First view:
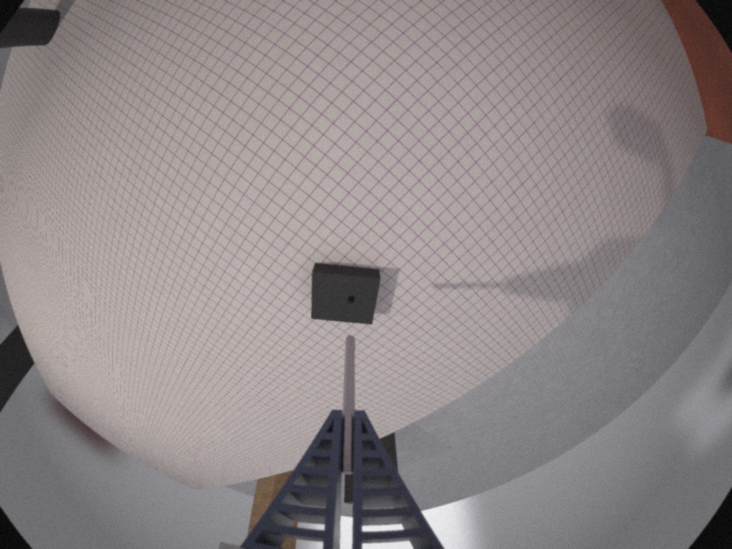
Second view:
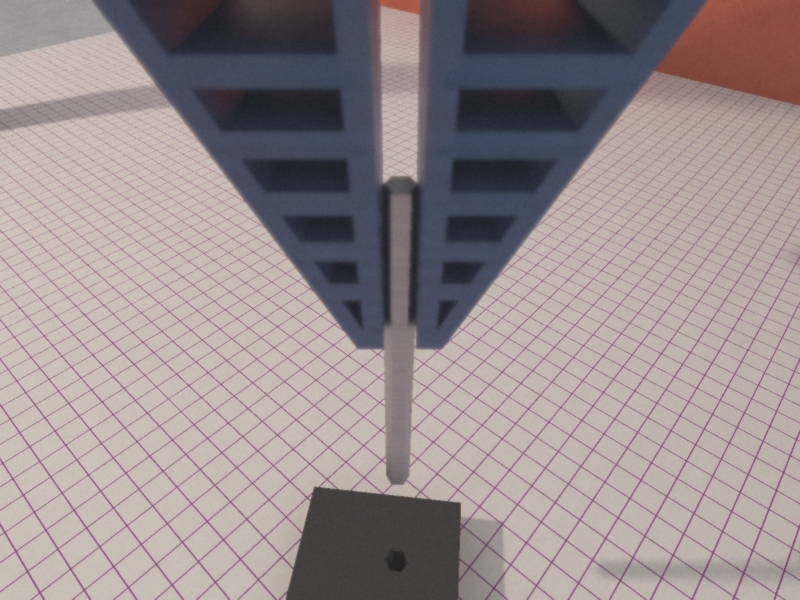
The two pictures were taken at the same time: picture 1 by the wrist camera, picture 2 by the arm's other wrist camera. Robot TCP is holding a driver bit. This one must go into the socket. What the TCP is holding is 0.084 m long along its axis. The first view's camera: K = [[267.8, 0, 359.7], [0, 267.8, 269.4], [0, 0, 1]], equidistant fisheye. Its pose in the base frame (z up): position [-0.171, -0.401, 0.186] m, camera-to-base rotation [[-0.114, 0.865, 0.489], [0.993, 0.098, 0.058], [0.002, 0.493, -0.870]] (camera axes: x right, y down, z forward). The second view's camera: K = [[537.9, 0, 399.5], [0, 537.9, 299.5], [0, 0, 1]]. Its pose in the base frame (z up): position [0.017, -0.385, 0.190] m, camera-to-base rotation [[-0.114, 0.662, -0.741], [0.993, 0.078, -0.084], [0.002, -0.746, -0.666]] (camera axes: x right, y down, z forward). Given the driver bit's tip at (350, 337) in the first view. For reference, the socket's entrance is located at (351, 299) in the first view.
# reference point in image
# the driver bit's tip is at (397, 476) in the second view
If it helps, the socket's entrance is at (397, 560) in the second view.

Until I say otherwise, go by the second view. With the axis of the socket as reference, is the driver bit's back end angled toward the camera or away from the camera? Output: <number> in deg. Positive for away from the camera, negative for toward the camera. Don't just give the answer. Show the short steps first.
If it were straight, the driver bit would be seen about 30° from end-on
It's seen about 29° from end-on
Its back end leans 30 - 29 = 1° toward the camera, so its tip points away from the camera
=> -1

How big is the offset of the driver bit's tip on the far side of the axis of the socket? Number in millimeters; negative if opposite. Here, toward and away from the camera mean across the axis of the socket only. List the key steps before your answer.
The second view: tip at (397, 476), socket at (397, 560)
The first view: tip at (350, 337), socket at (351, 299)
Let g be the gap along the axis, d the offset away from the second view's camera, and s the offset to the right in the second view
s ≈ 0.2 mm
In the second view it looks 19.2 mm out along the axis: 0.38 g + 0.92 d = 19.2
In the first view it looks 23.9 mm out along the axis: 0.59 g - 0.81 d - 0.04 s = 23.9
Solving: g = 44.1 mm, d = 2.6 mm
=> 2.6

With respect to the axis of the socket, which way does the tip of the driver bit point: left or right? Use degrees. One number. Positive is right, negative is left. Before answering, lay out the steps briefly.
Tip at (397, 476)
50 mm back along its center line: (399, 342)
If it were straight, that would be at (397, 339)
The difference has a component of 1.6 px right
At about 5.2 px/mm, that's 1.6 / 5.2 = 0.3 mm
Its back end leans asin(0.3 / 50) = 0° that way
=> 0
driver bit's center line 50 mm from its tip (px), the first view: (348, 407)
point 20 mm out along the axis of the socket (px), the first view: (351, 316)
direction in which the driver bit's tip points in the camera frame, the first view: [-0.01, -0.50, 0.86]
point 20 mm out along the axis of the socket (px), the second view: (397, 529)
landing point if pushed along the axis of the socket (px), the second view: (397, 551)
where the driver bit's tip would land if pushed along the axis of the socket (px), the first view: (352, 296)

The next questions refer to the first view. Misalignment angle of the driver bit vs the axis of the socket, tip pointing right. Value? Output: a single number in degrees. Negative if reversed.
0
